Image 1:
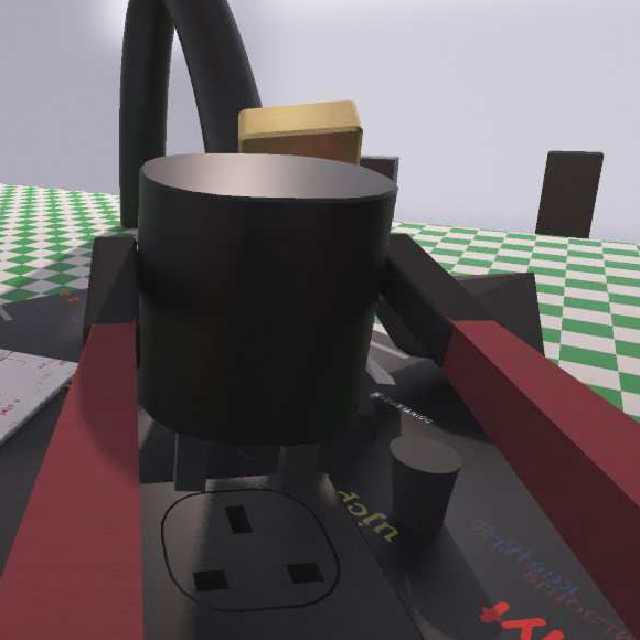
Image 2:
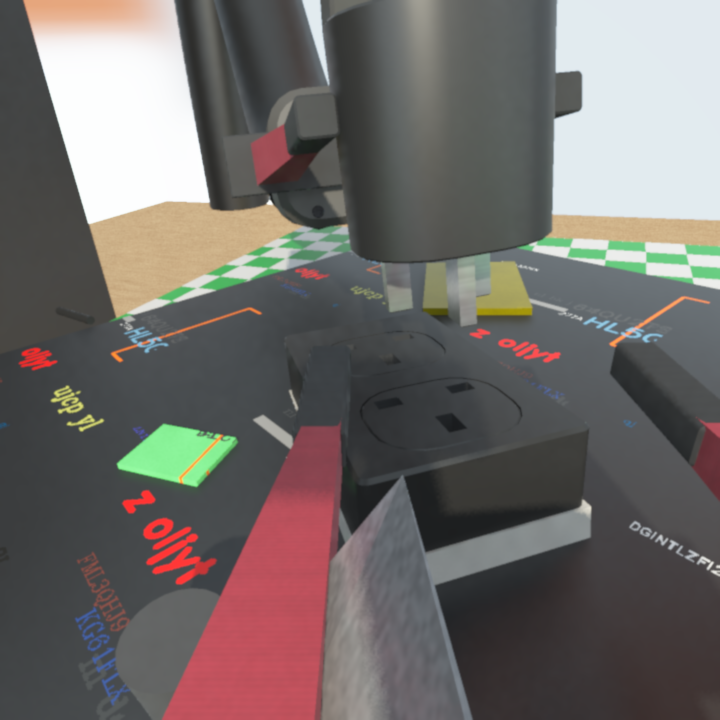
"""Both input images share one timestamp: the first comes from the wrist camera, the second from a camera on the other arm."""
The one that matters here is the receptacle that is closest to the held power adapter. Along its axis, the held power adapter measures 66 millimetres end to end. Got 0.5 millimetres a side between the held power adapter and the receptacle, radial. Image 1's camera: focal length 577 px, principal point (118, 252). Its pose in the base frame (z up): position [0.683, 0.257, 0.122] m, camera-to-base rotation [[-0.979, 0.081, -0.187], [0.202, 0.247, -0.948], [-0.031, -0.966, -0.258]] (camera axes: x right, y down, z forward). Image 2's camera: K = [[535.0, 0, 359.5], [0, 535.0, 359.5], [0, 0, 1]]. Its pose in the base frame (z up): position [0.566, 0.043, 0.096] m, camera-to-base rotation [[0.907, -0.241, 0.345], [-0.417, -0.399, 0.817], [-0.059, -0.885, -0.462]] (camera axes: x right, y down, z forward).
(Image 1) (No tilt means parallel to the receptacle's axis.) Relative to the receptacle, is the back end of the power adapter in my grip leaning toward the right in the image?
Yes

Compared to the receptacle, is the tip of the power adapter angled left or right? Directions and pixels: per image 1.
Left.

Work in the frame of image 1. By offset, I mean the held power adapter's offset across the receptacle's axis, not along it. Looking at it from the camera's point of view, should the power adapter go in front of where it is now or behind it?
behind

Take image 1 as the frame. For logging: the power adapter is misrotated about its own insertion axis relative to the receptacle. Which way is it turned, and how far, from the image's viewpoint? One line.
clockwise 4.8 degrees

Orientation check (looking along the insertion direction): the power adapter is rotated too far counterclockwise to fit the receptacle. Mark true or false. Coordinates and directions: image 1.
False

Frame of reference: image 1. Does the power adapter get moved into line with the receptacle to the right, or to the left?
right

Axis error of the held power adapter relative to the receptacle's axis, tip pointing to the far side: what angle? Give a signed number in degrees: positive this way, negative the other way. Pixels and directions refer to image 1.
-1.1
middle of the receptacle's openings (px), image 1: (246, 543)
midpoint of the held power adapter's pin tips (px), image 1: (233, 457)
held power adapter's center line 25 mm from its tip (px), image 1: (242, 360)
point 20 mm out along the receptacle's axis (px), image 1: (250, 476)
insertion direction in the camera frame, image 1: [0.02, 0.94, 0.34]
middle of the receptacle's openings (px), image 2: (438, 409)
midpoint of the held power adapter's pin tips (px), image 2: (451, 312)
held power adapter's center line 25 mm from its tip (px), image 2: (445, 212)
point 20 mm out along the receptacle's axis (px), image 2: (436, 340)
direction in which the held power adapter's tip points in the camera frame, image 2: [0.12, 0.91, 0.40]
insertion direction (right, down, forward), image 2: [0.08, 0.92, 0.39]
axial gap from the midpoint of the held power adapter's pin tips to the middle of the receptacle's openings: 26 mm
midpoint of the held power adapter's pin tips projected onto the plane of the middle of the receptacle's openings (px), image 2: (453, 405)
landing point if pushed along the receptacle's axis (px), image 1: (228, 546)
